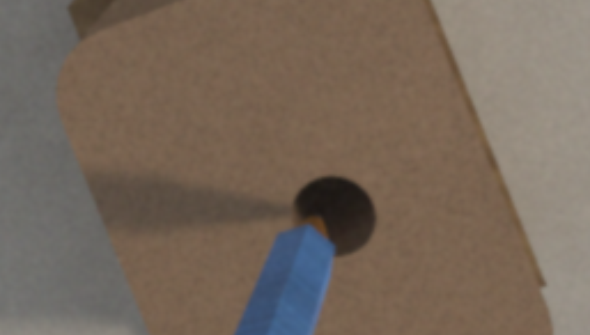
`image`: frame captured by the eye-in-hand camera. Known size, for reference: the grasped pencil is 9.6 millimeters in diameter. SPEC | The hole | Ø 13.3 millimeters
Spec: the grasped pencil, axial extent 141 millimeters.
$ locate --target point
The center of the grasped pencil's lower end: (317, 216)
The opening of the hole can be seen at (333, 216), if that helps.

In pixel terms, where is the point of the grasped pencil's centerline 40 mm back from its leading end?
(280, 318)

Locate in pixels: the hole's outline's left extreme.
(291, 215)

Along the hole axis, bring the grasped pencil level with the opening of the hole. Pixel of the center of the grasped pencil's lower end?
(317, 212)

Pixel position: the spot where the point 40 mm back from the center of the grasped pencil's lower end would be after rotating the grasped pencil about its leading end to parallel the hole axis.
(317, 321)

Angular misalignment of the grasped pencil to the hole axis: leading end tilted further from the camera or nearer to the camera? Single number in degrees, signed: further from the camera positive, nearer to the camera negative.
0.0

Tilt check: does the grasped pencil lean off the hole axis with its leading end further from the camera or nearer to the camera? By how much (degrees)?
0.0°

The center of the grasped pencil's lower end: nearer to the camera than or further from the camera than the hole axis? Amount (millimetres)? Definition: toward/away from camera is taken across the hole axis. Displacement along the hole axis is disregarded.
nearer, 0.5 mm

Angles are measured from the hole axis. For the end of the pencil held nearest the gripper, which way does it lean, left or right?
left

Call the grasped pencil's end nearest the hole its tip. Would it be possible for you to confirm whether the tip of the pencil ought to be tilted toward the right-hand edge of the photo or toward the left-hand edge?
It ought to be tilted toward the left-hand edge.
